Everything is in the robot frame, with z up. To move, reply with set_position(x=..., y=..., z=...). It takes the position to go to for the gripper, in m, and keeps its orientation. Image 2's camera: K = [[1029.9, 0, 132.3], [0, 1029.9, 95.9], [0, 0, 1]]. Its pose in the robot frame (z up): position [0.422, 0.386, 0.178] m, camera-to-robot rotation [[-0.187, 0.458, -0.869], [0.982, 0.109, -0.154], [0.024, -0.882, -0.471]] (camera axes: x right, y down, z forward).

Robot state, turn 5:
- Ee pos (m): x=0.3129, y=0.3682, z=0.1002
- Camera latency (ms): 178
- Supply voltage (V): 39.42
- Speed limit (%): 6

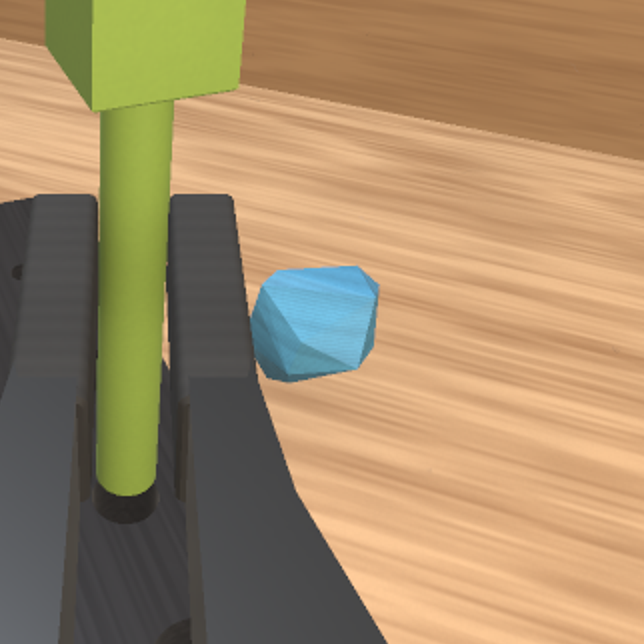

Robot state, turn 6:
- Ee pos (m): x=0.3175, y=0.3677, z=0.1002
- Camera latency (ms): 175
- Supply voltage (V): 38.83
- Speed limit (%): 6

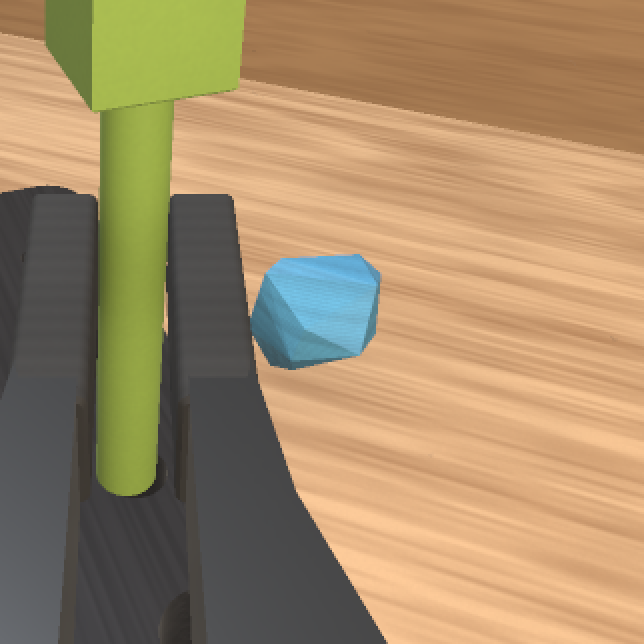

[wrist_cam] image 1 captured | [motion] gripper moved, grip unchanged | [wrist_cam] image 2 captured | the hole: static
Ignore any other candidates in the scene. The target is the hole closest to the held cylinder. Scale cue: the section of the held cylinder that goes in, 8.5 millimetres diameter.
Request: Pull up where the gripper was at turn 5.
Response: x=0.3129, y=0.3682, z=0.1002
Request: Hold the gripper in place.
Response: set_position(x=0.3175, y=0.3677, z=0.1002)
